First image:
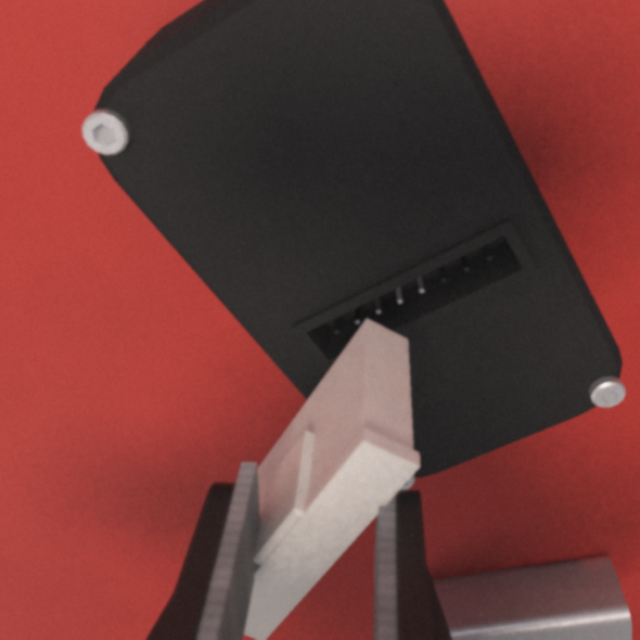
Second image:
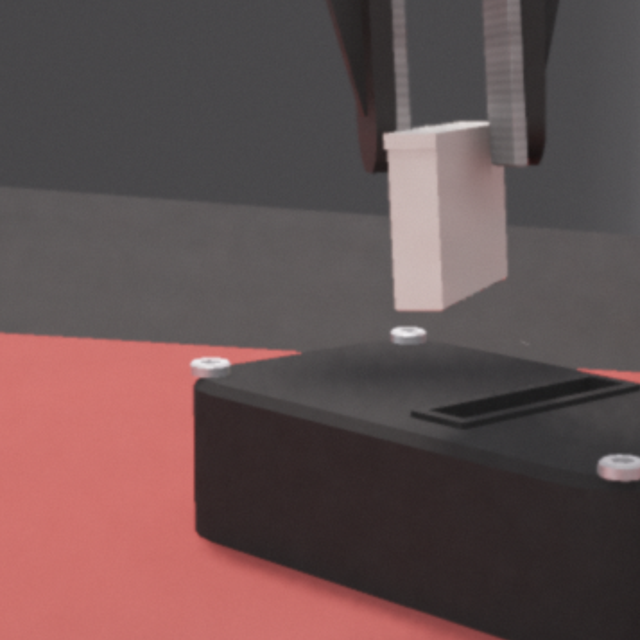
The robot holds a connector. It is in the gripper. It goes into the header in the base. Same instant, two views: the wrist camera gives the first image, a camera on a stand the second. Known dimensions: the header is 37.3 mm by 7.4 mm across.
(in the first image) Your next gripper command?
Swing the connector's tail end 3 degrees to the right and 3 degrees away from the viewer, pivoting on its leading end. Turn it 29 degrees clockwise, as seen from its tail end. Shift the connector 14.7 mm to the right and 7.0 mm toward the viewer. Then push it straight in.
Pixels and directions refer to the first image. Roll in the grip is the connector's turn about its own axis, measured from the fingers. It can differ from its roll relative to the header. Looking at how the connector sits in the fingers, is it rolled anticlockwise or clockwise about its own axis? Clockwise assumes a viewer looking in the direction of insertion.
clockwise
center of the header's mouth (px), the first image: (411, 301)
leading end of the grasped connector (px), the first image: (323, 412)
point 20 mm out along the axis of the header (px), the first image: (423, 385)
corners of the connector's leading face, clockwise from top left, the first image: (366, 317), (407, 337), (287, 492), (250, 477)
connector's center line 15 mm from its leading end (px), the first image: (314, 491)
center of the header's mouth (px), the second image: (530, 396)
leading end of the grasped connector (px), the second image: (455, 293)
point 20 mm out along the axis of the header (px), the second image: (533, 267)
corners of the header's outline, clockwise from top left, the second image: (427, 410), (590, 376), (624, 383), (463, 418)
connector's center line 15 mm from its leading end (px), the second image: (450, 190)
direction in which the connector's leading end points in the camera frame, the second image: [0.02, 0.98, 0.17]
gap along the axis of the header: 17.5 mm
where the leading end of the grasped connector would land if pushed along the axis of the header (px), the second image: (452, 410)
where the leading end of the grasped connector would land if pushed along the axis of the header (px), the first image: (326, 338)
